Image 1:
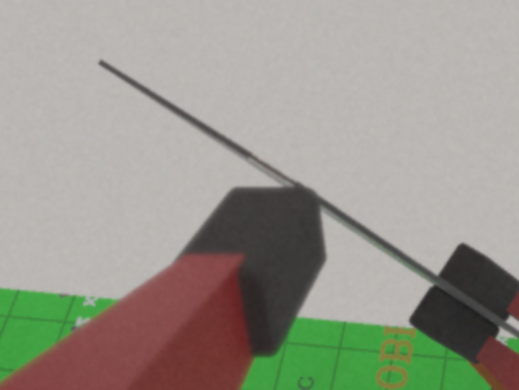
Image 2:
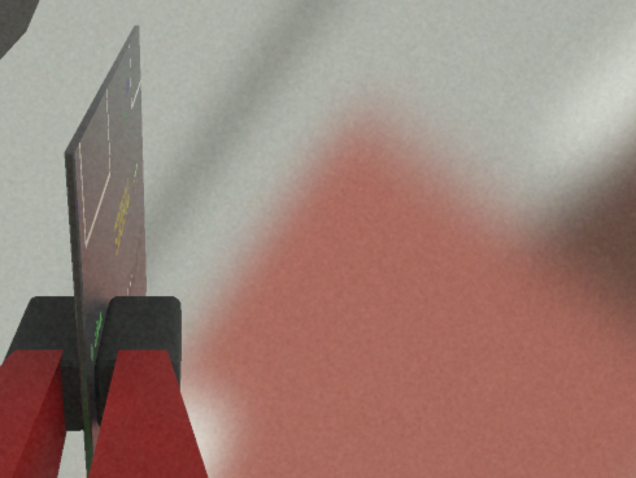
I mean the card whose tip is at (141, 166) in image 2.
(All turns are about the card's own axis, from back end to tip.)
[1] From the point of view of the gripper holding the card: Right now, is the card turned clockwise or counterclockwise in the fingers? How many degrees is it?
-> 0°

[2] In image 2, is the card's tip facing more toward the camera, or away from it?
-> Away
